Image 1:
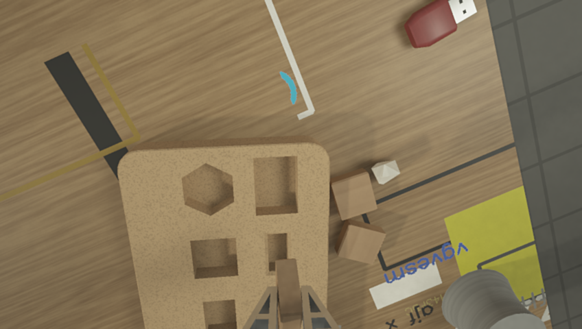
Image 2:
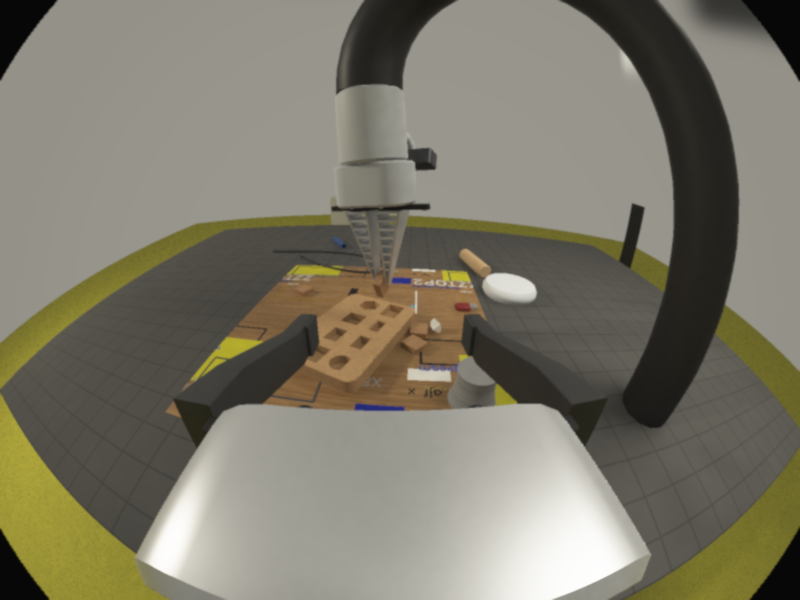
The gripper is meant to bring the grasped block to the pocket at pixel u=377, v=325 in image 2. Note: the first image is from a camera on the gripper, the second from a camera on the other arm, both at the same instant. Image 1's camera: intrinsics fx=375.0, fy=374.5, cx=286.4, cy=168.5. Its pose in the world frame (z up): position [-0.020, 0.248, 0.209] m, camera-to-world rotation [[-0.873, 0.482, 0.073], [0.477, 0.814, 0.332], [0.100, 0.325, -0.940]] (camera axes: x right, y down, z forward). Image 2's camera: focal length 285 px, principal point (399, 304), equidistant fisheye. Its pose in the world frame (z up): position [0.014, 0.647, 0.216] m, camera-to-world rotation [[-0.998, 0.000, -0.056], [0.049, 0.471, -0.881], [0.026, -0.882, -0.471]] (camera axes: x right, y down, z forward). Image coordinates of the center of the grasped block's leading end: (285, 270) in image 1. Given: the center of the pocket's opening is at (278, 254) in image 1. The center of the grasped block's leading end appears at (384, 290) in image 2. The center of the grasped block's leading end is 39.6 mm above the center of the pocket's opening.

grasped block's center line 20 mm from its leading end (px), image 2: (380, 280)
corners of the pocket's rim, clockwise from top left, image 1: (267, 235), (287, 234), (288, 271), (269, 273)
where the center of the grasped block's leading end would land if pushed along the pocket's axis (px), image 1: (278, 227)
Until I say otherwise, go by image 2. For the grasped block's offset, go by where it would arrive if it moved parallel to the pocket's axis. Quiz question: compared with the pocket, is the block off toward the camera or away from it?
Away from it
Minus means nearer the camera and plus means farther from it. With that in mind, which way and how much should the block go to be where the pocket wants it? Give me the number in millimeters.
-14.2 mm
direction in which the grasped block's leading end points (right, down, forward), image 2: [0.17, 0.59, 0.79]
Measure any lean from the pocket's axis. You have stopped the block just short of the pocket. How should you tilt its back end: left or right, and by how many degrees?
Right, 12°
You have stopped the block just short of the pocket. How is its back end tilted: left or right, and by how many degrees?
Left, 12°
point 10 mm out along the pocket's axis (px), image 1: (279, 264)
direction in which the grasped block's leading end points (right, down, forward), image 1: [-0.10, -0.72, 0.68]
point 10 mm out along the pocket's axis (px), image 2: (377, 318)
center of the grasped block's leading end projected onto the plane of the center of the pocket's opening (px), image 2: (384, 319)
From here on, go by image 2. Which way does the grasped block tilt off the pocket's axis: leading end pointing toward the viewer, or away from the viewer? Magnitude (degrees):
away, 25 degrees
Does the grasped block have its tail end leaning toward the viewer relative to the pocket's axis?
yes
